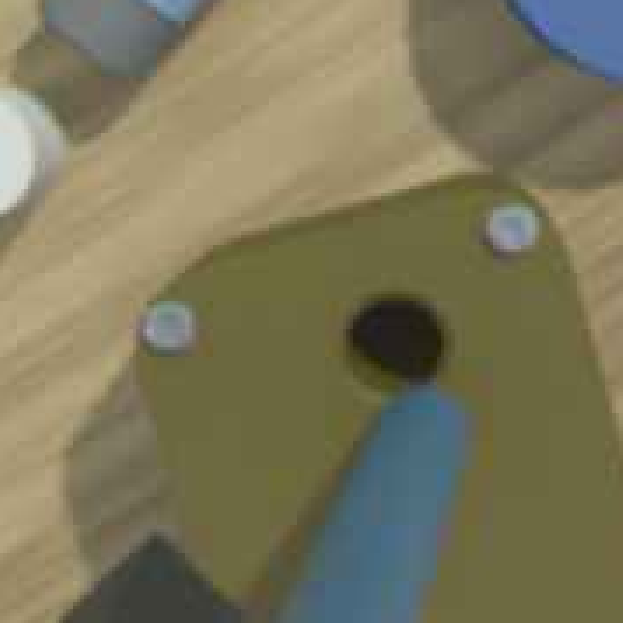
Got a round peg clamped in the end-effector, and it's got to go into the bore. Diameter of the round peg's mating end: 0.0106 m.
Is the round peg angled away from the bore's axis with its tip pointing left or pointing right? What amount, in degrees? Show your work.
Tip at (424, 431)
30 mm back along its center line: (386, 529)
If it were straight, that would be at (418, 506)
The difference has a component of 32.3 px left
At about 10.64 px/mm, that's 32.3 / 10.64 = 3.0 mm
Its back end leans asin(3.0 / 30) = 6° that way, so its tip points right
So: right, 6°
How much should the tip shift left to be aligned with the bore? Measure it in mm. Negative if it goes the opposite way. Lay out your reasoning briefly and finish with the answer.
Tip at (424, 431), bore at (394, 348)
Gap along the axis ≈ 2.7 mm
Pushed straight in, it lands at (424, 425)
Its miss has a component of 29.8 px right
Scale that way ≈ 8.77 px/mm
Offset = 29.8 / 8.77 = 3.4 mm
So: 3.4
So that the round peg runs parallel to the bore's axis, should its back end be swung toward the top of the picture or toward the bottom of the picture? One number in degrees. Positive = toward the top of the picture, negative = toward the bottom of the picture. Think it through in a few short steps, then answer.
Tip at (424, 431)
30 mm back along its center line: (386, 529)
If it were straight, that would be at (418, 506)
The difference has a component of 23.4 px toward the bottom of the picture
At about 10.37 px/mm, that's 23.4 / 10.37 = 2.3 mm
Its back end leans asin(2.3 / 30) = 4° that way, so its tip points toward the top of the picture
So: 4
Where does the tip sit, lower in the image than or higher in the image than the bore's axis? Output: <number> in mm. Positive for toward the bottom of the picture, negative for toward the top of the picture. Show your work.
Tip at (424, 431), bore at (394, 348)
Gap along the axis ≈ 2.7 mm
Pushed straight in, it lands at (424, 425)
Its miss has a component of 77.0 px toward the bottom of the picture
Scale that way ≈ 8.61 px/mm
Offset = 77.0 / 8.61 = 8.9 mm
So: 8.9
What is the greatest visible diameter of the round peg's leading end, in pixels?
94 px
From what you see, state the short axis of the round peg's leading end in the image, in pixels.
89 px
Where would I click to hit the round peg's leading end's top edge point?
(423, 385)
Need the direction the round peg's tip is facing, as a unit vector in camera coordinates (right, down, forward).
[0.08, -0.18, 0.98]
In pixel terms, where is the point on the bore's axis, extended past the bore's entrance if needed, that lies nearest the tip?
(393, 353)
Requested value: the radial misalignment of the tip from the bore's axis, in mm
9.6 mm
